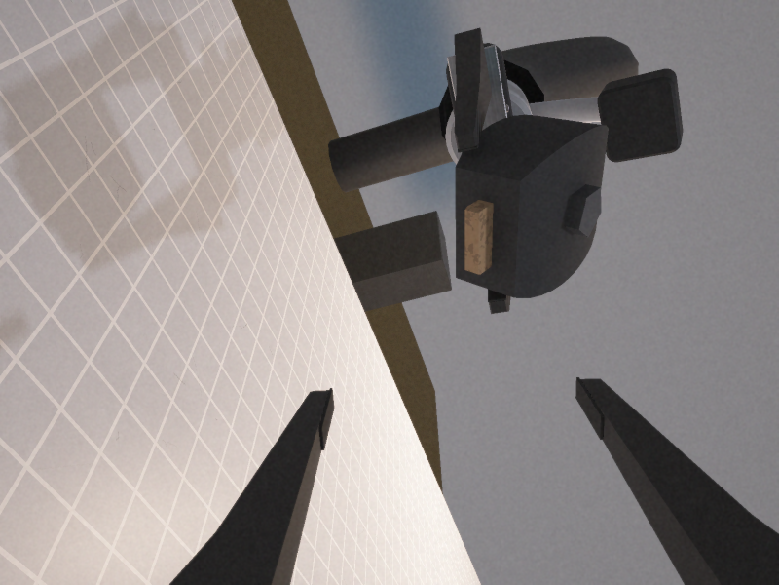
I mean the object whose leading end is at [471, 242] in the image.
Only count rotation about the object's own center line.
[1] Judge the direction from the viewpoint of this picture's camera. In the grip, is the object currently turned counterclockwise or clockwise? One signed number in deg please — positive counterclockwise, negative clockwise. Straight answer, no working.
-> -13
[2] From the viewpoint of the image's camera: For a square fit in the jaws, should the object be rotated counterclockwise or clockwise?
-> counterclockwise
